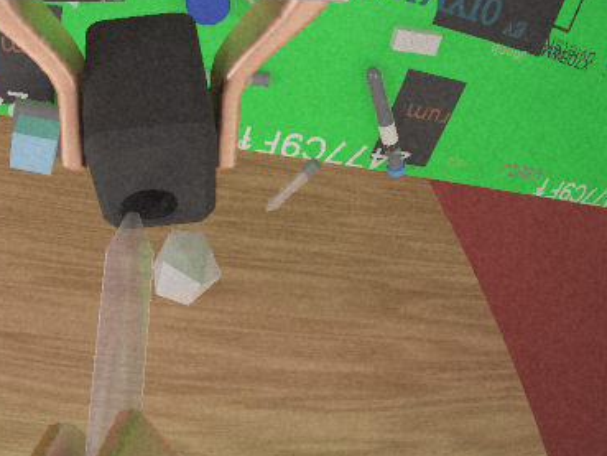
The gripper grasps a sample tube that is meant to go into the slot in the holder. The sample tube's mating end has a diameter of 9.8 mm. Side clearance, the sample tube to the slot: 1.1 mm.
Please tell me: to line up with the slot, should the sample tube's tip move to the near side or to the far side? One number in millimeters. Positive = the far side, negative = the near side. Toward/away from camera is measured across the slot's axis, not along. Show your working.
Tip at (133, 213), slot at (150, 207)
Gap along the axis ≈ 0.6 mm
Pushed straight in, it lands at (133, 211)
Its miss has a component of 2.6 px to the far side
Scale that way ≈ 2.52 px/mm
Offset = 2.6 / 2.52 = 1.0 mm
Answer: -1.0
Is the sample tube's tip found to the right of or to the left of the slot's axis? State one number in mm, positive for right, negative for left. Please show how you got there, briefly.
Tip at (133, 213), slot at (150, 207)
Gap along the axis ≈ 0.6 mm
Pushed straight in, it lands at (133, 211)
Its miss has a component of 17.6 px left
Scale that way ≈ 4.73 px/mm
Offset = 17.6 / 4.73 = 3.7 mm
Answer: -3.7
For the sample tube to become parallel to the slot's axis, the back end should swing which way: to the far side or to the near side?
Near side
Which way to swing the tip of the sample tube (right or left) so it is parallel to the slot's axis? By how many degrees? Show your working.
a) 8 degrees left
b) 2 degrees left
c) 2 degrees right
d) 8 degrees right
Tip at (133, 213)
30 mm back along its center line: (120, 354)
If it were straight, that would be at (140, 349)
The difference has a component of 21.4 px left
At about 5.28 px/mm, that's 21.4 / 5.28 = 4.1 mm
Its back end leans asin(4.1 / 30) = 8° that way, so its tip points right
Answer: a
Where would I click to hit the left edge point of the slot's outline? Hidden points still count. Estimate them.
(122, 209)
